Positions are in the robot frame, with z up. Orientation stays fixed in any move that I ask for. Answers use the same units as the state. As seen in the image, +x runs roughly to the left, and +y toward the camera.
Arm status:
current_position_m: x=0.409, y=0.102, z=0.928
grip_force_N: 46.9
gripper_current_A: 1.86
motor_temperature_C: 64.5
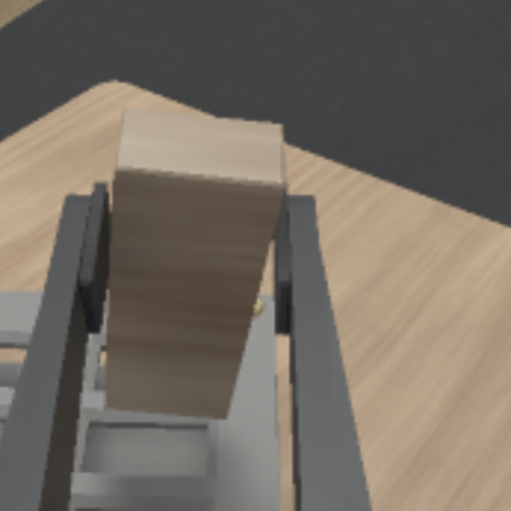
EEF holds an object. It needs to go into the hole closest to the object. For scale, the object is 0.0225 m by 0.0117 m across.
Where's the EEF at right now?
x=0.409, y=0.102, z=0.928

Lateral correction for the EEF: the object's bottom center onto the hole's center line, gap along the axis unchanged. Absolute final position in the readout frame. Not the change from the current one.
x=0.414, y=0.102, z=0.928
